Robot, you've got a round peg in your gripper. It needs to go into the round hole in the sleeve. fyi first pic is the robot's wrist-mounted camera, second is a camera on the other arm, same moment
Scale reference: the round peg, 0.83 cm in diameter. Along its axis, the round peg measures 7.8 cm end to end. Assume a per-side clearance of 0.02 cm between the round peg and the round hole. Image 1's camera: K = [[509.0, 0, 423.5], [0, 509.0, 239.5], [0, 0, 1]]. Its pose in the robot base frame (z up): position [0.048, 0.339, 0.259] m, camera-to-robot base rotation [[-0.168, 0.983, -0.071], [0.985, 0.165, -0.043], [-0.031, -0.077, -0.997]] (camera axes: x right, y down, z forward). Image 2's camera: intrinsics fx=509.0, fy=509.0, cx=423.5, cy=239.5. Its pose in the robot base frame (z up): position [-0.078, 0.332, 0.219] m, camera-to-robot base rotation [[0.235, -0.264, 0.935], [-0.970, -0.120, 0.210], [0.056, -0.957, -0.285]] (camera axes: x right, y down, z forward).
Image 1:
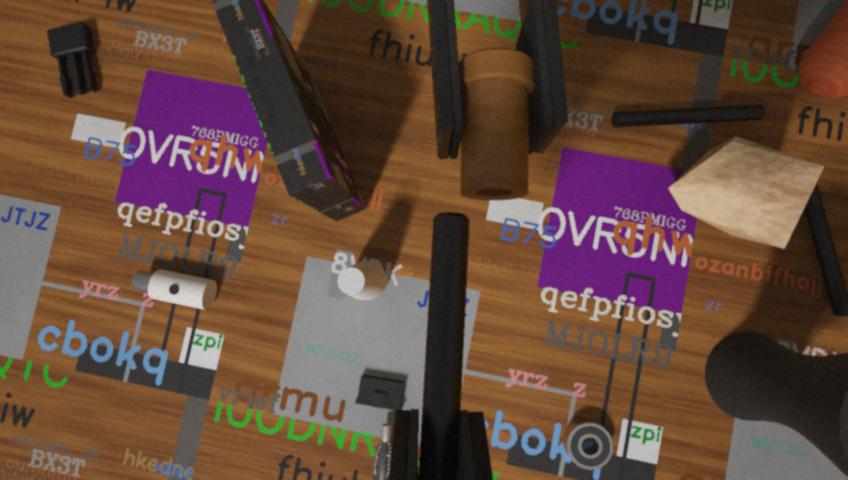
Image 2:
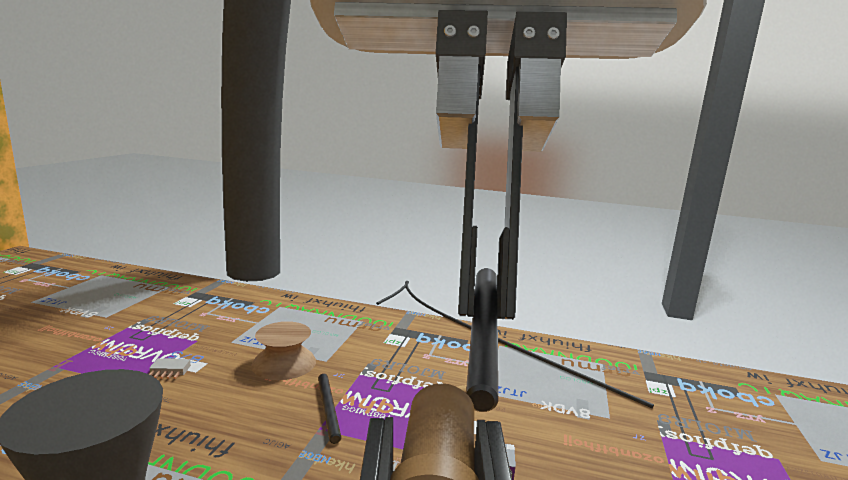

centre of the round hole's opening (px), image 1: [494, 193]
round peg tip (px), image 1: [451, 214]
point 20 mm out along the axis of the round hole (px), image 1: [493, 282]
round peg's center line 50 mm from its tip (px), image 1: [439, 446]
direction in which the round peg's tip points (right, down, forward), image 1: [0.06, -0.99, 0.13]
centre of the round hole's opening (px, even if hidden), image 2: [442, 410]
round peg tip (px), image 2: [481, 400]
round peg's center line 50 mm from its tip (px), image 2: [485, 309]
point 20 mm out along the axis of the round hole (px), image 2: [446, 363]
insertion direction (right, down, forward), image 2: [-0.09, 0.33, -0.94]
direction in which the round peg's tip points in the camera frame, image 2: [-0.13, 0.32, -0.94]
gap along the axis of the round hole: 5.0 mm
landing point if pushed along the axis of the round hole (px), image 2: [482, 414]
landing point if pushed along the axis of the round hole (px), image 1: [452, 192]

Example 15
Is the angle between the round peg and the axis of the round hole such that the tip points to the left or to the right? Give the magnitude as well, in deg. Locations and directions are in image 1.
right, 2°

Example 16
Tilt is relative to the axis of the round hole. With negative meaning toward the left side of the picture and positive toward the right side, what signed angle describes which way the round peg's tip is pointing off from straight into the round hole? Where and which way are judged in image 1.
+2°

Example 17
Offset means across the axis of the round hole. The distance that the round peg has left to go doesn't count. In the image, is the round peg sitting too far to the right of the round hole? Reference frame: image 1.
No

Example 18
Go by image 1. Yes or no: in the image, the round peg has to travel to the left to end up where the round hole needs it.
No
